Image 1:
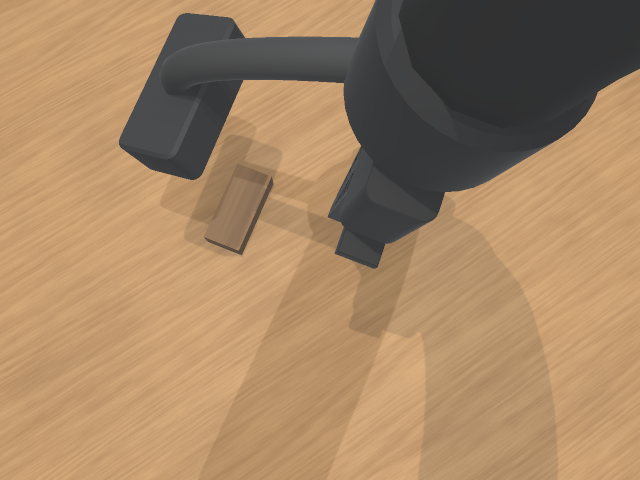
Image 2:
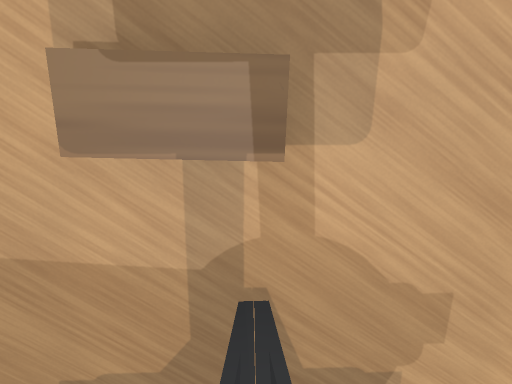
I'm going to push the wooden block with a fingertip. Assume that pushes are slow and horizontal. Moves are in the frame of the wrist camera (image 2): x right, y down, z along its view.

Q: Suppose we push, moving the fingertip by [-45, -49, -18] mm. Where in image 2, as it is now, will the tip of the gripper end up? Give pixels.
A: [59, 123]

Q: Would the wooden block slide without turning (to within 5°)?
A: No.
